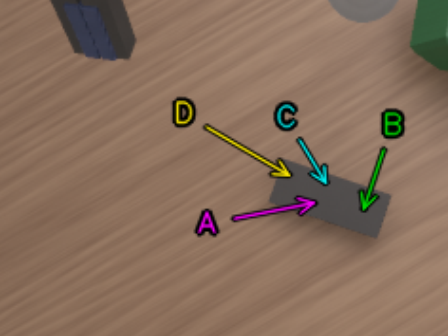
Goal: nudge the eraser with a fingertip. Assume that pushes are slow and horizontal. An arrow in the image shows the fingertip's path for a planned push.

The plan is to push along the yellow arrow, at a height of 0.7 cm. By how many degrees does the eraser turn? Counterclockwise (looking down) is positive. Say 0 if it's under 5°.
0
